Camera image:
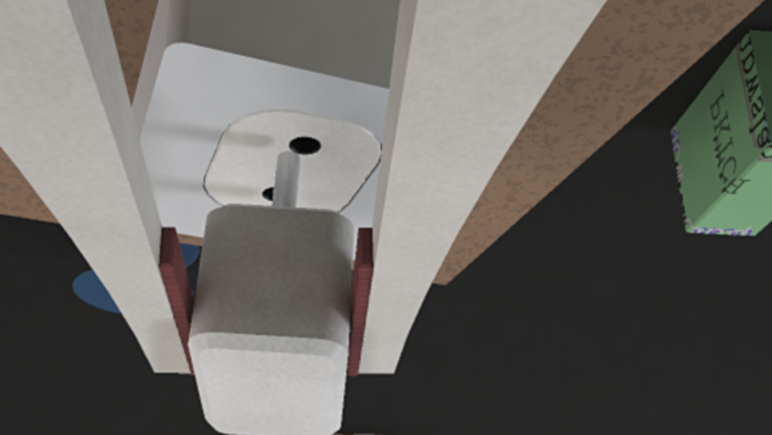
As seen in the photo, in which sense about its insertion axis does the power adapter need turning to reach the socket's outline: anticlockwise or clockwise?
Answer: clockwise

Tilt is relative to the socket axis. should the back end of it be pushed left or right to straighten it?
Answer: right

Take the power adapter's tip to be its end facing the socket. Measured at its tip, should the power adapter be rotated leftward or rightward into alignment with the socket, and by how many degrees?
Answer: Leftward, 3°

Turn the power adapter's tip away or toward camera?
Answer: toward

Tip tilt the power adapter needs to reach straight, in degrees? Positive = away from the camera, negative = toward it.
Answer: -6°

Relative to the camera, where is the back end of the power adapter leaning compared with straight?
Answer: Toward the camera
